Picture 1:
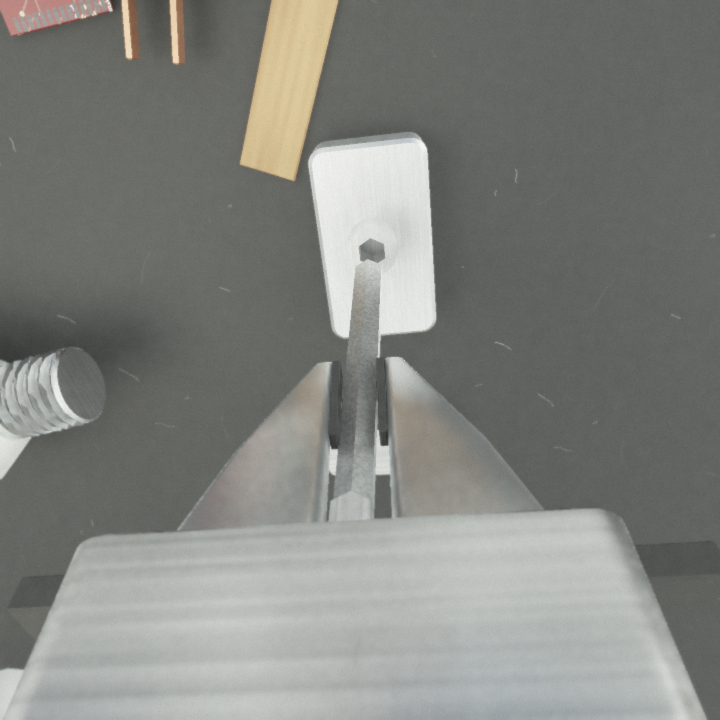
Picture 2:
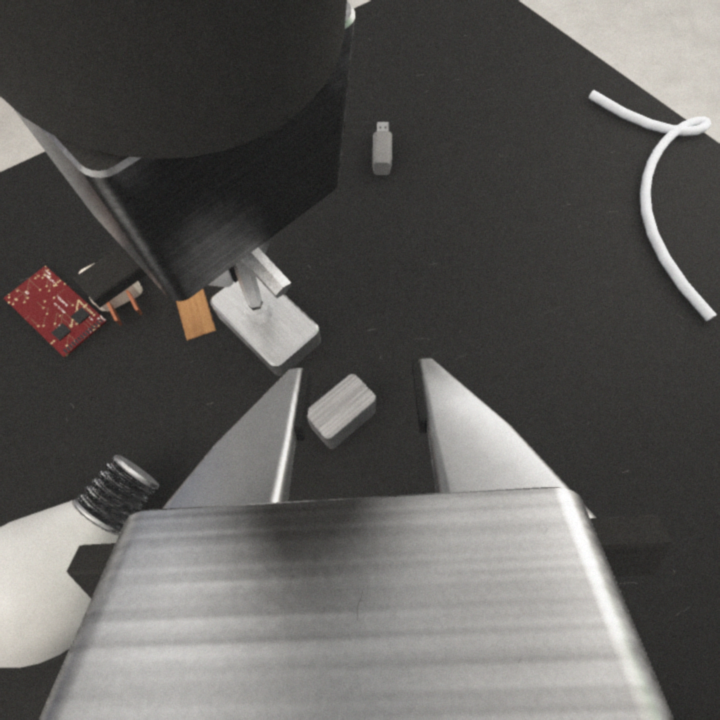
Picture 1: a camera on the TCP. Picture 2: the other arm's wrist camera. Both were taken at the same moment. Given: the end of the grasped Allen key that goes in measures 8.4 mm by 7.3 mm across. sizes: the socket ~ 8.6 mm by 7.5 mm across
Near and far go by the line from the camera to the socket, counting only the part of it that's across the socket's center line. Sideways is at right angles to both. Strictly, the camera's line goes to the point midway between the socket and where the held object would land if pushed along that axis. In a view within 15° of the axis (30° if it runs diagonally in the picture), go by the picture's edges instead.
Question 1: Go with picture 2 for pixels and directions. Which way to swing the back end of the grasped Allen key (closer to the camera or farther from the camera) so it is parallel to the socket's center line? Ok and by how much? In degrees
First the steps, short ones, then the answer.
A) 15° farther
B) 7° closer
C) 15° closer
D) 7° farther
If it were straight, the grasped Allen key would be seen about 33° from end-on
It's seen about 18° from end-on
Its back end leans 33 - 18 = 15° closer to the camera, so its tip points farther from the camera
Answer: A
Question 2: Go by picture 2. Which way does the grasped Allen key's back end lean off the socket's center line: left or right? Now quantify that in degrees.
Right, 2°
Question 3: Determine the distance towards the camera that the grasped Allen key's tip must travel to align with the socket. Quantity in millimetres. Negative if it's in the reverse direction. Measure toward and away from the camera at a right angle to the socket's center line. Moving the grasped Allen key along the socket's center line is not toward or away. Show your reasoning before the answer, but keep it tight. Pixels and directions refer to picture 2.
Picture 2: tip at [254, 300], socket at [255, 304]
Picture 1: tip at [369, 270], socket at [371, 252]
Let g be the gap along the axis, d the offset away from picture 2's camera, and s the offset to the right in picture 2
s ≈ -0.1 mm
In picture 2 it looks 1.8 mm out along the axis: 0.55 g + 0.84 d = 1.8
In picture 1 it looks 5.1 mm out along the axis: 0.3 g - 0.93 d + 0.22 s = 5.1
Solving: g = 7.8 mm, d = -3.0 mm
Answer: -3.0
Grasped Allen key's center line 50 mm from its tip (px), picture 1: [360, 402]
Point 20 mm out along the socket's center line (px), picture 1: [371, 275]
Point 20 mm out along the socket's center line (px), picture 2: [246, 284]
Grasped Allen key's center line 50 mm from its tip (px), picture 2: [242, 266]
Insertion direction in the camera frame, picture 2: [0.03, 0.40, 0.91]
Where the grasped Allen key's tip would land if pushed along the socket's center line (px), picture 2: [257, 308]
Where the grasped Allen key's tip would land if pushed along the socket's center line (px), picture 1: [369, 261]
